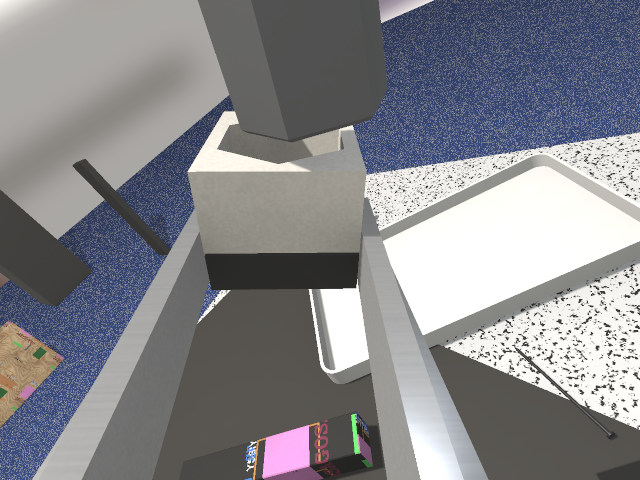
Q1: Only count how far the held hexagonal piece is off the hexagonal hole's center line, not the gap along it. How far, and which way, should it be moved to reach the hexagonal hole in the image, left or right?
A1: 6.9 mm left

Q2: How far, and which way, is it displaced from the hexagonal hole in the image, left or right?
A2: 6.9 mm right

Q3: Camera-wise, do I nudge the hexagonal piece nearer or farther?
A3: farther

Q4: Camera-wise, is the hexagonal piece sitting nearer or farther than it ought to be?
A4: nearer

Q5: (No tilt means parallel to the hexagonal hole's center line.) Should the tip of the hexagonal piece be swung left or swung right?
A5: It should be swung left.

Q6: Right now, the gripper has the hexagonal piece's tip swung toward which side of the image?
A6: Right

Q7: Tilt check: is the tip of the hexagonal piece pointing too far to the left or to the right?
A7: right
